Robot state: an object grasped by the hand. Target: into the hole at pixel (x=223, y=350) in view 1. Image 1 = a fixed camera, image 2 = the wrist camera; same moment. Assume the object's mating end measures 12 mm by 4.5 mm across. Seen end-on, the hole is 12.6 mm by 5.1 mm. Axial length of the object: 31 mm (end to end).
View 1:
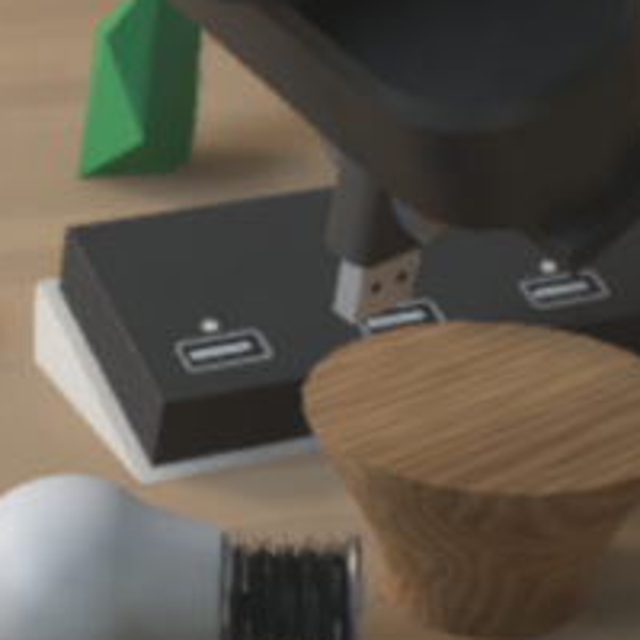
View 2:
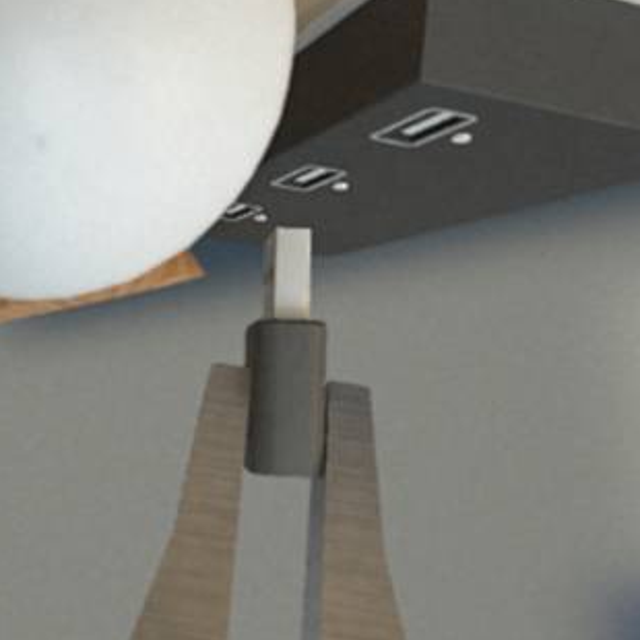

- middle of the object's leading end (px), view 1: (372, 305)
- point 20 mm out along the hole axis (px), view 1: (243, 249)
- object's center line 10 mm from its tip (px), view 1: (382, 251)
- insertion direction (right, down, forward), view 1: [-0.13, 0.77, 0.62]
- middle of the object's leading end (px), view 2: (287, 234)
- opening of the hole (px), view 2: (420, 128)
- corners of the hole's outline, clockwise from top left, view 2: (373, 137), (432, 109), (472, 118), (410, 144)
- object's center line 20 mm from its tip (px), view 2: (282, 383)
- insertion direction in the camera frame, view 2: [0.11, -0.99, 0.05]
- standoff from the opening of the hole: 11 mm
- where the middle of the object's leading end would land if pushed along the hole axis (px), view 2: (295, 155)
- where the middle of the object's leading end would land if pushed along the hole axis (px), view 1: (359, 358)
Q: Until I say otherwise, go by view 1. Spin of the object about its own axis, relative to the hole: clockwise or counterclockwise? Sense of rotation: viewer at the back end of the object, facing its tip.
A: counterclockwise
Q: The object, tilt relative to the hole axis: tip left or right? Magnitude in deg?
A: 3° right
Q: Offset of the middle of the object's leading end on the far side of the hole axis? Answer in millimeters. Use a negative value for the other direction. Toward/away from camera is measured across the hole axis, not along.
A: 5
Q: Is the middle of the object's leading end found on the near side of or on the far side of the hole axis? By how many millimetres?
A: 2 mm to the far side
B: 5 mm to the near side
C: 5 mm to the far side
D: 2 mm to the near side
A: C
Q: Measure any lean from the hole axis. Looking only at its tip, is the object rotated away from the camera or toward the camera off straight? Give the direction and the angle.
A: Toward the camera, 4°
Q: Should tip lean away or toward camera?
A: away
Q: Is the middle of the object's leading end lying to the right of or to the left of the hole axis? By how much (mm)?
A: 20 mm right
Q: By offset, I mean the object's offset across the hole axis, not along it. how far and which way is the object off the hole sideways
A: 20 mm right
